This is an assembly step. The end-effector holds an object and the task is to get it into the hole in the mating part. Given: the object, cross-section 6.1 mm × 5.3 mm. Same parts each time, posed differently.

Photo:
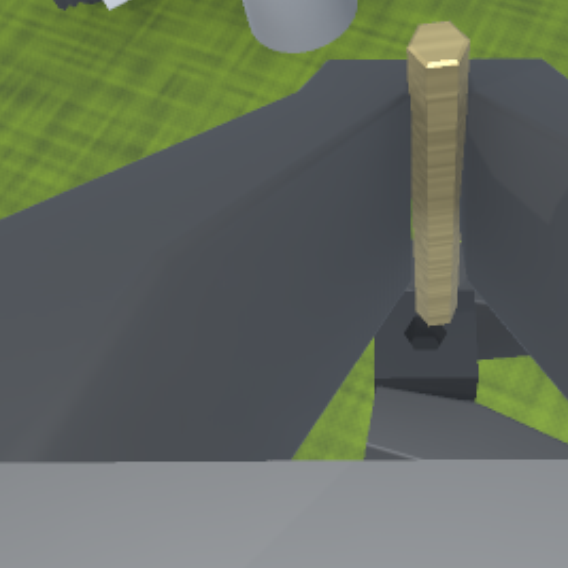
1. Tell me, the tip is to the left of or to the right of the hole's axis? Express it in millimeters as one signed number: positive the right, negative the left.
+1.5
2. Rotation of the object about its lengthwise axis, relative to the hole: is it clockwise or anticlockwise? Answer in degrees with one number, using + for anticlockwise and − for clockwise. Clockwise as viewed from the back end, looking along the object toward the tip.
+7.6
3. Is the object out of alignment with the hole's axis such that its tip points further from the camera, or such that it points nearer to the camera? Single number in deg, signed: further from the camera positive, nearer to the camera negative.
+4.9
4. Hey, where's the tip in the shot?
(436, 309)

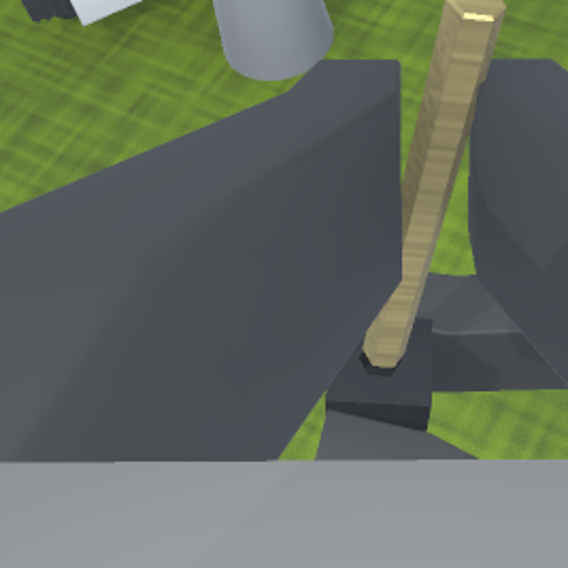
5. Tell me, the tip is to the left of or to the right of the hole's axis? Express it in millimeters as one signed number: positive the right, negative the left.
+0.3
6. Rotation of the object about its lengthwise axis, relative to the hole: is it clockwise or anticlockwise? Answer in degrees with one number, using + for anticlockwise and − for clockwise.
+1.9
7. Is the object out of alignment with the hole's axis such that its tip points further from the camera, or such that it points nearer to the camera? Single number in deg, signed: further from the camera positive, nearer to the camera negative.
-4.2
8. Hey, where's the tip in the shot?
(383, 351)

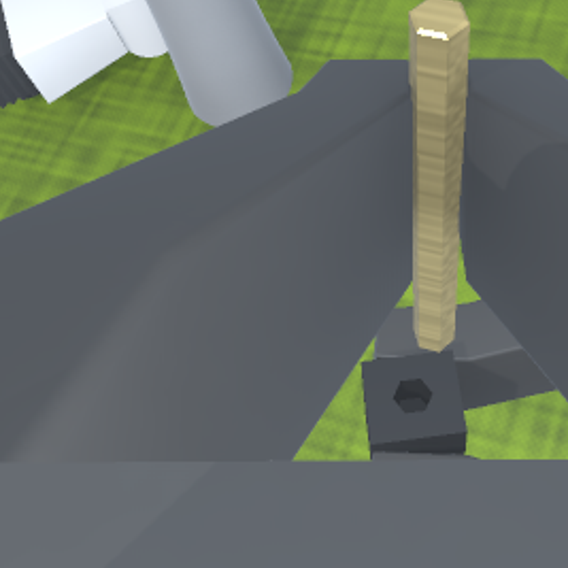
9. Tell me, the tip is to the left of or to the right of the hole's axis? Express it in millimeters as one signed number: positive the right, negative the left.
+3.1
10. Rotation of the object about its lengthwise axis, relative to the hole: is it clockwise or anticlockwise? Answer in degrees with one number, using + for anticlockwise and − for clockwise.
-23.9
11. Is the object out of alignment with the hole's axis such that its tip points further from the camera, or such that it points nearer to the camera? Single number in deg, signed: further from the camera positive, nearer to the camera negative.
+0.2
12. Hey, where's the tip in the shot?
(433, 334)

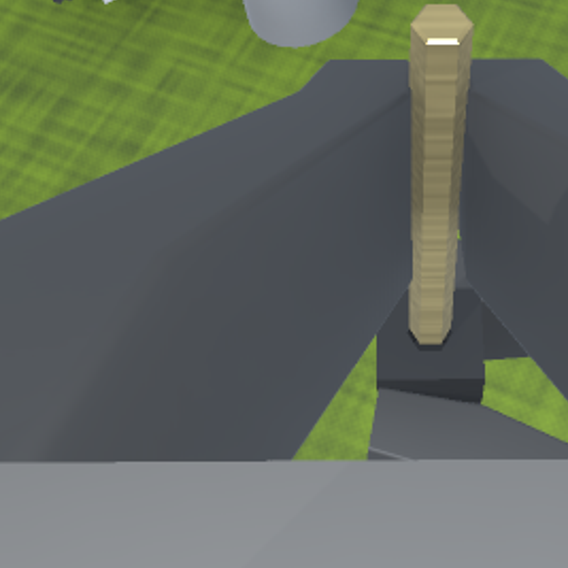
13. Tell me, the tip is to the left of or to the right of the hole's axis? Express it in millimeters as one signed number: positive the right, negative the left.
0.0
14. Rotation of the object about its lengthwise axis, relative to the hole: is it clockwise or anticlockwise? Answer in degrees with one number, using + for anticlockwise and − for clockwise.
0.0
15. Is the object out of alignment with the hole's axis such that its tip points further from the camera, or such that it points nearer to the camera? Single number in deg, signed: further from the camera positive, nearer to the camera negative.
0.0
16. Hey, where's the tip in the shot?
(430, 328)

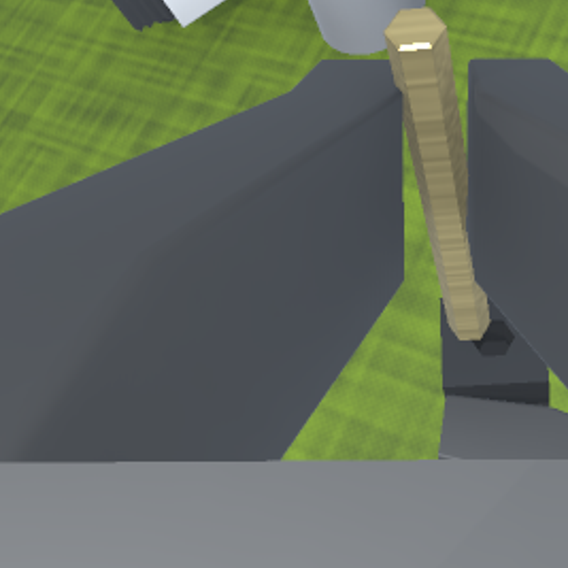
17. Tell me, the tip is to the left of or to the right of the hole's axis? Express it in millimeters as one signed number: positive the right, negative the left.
-3.1
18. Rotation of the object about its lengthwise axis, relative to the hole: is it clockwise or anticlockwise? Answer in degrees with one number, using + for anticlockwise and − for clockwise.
0.0
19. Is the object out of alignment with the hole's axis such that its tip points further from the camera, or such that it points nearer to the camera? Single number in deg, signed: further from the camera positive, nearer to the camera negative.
0.0
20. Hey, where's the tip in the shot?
(469, 324)

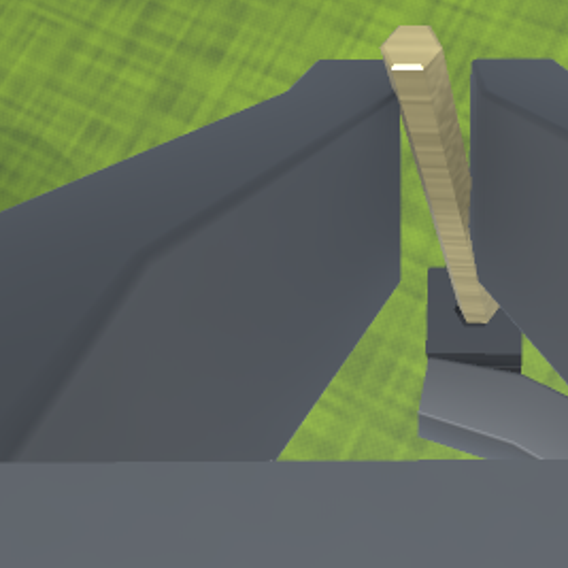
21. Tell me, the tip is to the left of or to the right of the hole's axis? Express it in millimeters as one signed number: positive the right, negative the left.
+0.8
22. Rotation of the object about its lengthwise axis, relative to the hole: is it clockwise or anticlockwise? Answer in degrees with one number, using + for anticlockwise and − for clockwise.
-4.8
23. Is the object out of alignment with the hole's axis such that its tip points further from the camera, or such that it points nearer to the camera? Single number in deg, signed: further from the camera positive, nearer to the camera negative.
-6.4
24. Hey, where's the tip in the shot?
(478, 306)
